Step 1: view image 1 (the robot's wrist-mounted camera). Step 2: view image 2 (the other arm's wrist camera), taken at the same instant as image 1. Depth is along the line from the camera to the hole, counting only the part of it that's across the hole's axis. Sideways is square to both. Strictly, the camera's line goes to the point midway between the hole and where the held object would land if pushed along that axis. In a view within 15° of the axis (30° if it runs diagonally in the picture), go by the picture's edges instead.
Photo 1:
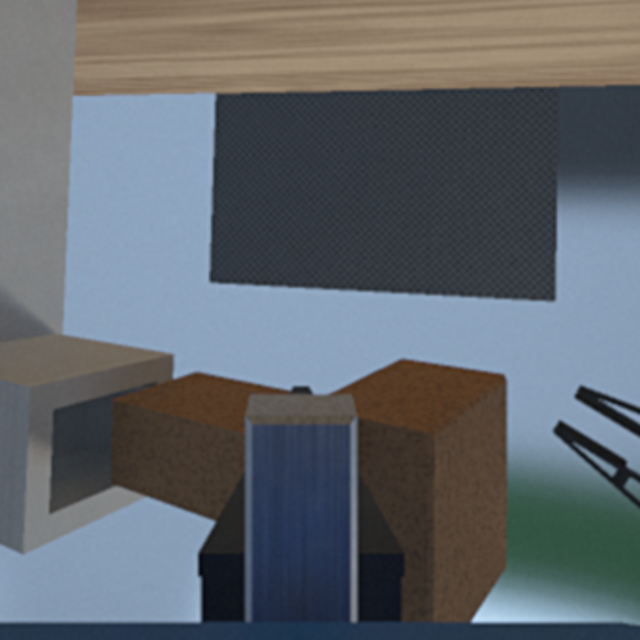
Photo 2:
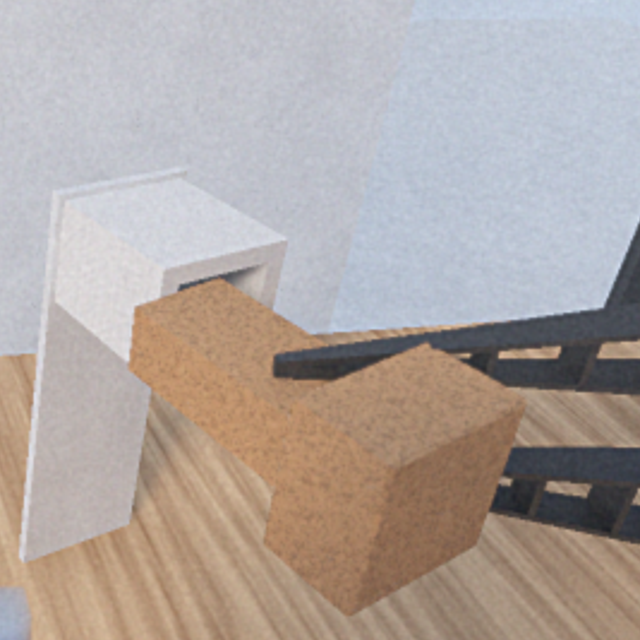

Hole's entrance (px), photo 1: (107, 442)
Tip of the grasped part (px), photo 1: (157, 423)
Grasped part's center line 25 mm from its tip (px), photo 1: (223, 441)
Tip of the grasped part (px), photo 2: (174, 323)
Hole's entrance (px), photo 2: (217, 308)
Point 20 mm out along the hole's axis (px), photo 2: (262, 339)
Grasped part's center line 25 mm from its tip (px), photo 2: (231, 363)
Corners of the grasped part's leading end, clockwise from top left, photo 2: (134, 306), (220, 277), (210, 339), (127, 369)
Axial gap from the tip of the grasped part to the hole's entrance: 0.7 mm
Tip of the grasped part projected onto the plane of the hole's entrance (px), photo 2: (172, 322)
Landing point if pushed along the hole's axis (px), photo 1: (155, 423)
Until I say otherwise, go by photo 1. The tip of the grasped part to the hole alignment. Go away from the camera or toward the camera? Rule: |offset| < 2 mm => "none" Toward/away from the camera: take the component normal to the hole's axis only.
Toward
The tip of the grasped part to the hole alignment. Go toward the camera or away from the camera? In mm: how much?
16.1 mm toward
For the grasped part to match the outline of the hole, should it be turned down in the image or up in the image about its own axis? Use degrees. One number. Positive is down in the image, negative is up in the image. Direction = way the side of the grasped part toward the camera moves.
-3
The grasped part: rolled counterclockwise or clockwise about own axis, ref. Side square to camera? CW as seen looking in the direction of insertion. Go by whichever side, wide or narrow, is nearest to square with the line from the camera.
Counterclockwise
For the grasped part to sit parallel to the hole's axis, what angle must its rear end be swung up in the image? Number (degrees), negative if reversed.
1
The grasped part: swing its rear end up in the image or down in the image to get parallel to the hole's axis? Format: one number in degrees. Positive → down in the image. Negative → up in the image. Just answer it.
-1
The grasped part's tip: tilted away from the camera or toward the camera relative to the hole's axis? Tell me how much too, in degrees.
2° away
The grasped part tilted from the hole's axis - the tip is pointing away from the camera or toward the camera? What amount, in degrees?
2° away
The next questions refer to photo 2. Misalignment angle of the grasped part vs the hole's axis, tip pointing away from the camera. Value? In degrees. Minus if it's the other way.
-1
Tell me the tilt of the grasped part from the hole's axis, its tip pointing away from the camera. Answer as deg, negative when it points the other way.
-1
